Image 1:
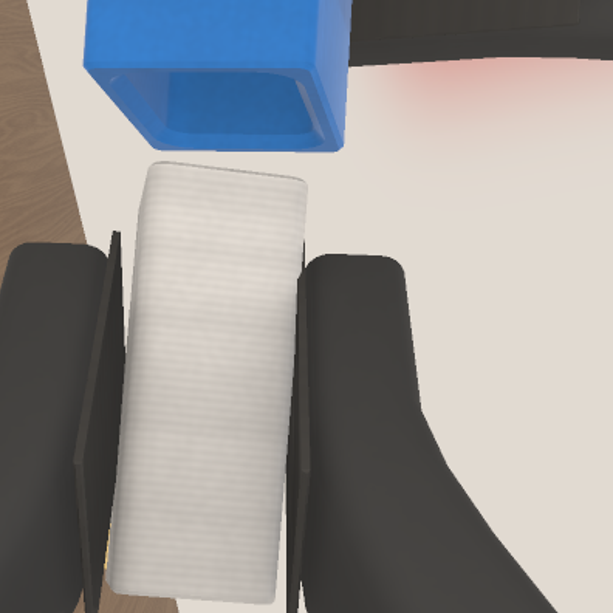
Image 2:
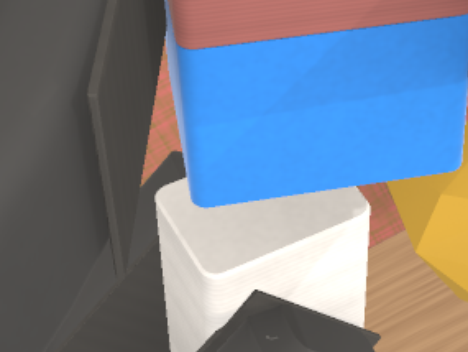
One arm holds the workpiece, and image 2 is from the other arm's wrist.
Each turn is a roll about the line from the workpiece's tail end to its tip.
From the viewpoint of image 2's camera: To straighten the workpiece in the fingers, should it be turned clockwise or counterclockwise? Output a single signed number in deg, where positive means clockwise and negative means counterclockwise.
7
